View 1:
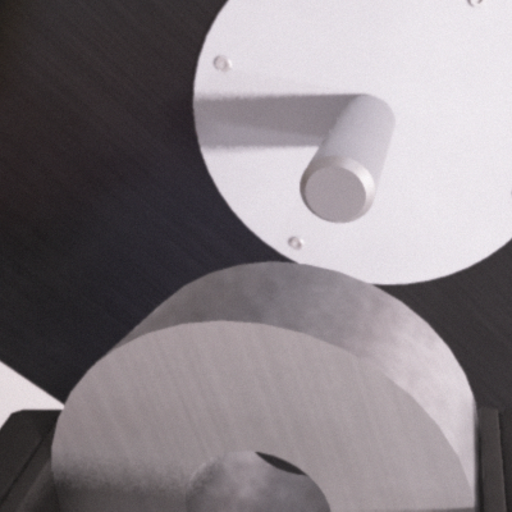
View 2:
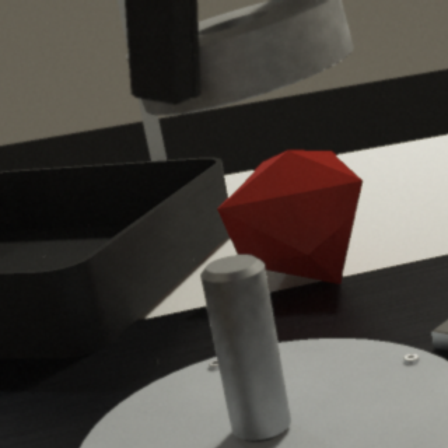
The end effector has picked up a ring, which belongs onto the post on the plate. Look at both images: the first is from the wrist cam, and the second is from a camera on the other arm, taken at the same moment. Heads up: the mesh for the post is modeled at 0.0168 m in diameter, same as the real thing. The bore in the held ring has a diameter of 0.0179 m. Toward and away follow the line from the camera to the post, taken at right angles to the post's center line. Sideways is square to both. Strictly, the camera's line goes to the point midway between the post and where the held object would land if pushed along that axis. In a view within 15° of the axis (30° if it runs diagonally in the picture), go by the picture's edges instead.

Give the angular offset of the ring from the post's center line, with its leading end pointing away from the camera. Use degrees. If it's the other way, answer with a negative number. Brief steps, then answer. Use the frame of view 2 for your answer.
If it were straight, the ring would be seen about 82° from end-on
It's seen about 81° from end-on
Its tail end leans 82 - 81 = 1° nearer to the camera, so its leading end points further from the camera
=> 1
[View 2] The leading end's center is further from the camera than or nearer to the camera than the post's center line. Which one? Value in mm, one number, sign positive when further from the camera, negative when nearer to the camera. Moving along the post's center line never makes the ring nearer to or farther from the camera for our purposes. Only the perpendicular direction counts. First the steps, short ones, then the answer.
View 2: leading end at (249, 78), post at (231, 263)
View 1: leading end at (299, 424), post at (335, 194)
Let g be the gap along the axis, d the offset away from view 2's camera, and s the offset to the right in view 2
s ≈ 12.4 mm
In view 2 it looks 42.3 mm out along the axis: 0.95 g + 0.32 d - 0.01 s = 42.3
In view 1 it looks 31.7 mm out along the axis: 0.5 g - 0.74 d + 0.45 s = 31.7
Solving: g = 46.1 mm, d = -4.2 mm
=> -4.2
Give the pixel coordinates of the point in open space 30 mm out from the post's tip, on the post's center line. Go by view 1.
(297, 279)
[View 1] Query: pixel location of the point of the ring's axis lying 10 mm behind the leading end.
(269, 489)
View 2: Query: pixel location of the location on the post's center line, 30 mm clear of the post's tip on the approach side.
(209, 149)
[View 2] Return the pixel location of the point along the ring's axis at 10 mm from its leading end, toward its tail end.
(236, 35)
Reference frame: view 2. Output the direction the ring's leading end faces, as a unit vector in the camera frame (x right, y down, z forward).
[0.26, 0.87, 0.42]
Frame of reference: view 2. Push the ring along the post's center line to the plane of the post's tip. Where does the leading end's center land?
(279, 260)
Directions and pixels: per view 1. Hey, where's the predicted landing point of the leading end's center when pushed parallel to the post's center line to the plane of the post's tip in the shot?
(354, 243)
